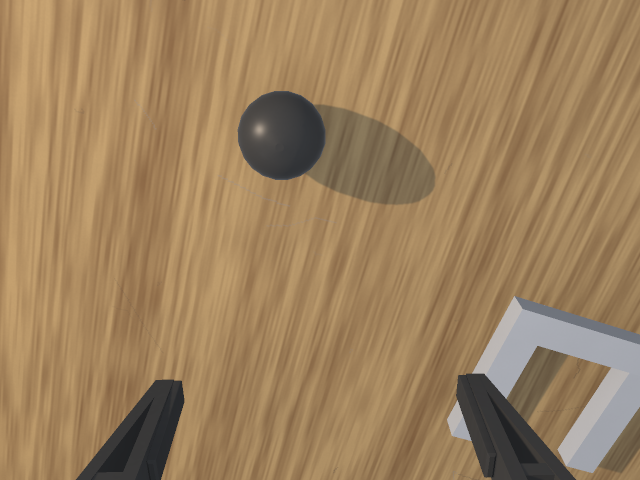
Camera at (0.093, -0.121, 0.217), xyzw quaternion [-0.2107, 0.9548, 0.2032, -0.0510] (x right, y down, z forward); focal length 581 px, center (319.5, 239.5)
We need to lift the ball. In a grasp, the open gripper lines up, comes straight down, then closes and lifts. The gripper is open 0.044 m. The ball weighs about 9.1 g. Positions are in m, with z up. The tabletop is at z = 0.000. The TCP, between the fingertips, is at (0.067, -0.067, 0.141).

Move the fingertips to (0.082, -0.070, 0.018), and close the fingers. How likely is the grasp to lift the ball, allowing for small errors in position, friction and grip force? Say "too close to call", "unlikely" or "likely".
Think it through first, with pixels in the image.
Open fingertips: (217, 138) and (344, 136)
Their height above the table: 0.018 m
Way in: clear.
The fingers overlap it by 0.013 m from their tips.
Width at the pads: 0.029 m
Once gripped, the pads press on it about 10° from head-on.
Weight: about 9.1 g
Center of mass: (281, 135), 0.001 m horizontally from the middle of where it's gripped
The pads can hold that.
Answer: likely
